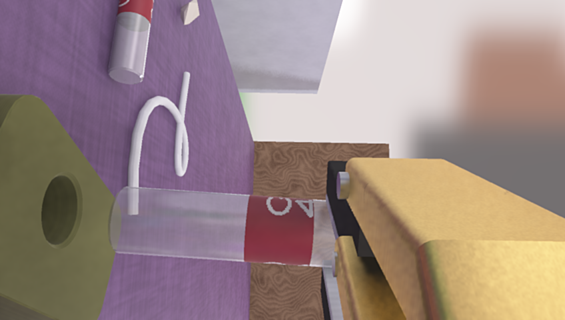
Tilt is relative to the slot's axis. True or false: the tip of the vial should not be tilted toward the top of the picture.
True
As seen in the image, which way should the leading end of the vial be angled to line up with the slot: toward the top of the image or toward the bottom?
bottom
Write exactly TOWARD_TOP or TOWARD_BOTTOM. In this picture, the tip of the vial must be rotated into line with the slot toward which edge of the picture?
TOWARD_BOTTOM
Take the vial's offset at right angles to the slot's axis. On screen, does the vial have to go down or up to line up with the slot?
Up
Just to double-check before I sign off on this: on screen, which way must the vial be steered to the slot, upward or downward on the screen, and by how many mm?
Upward, 2.4 mm
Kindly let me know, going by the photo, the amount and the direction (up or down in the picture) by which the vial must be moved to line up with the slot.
Up, 2.4 mm
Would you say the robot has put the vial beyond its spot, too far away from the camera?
No
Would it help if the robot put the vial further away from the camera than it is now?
Yes
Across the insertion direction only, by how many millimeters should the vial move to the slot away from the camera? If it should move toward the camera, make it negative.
+4.5 mm
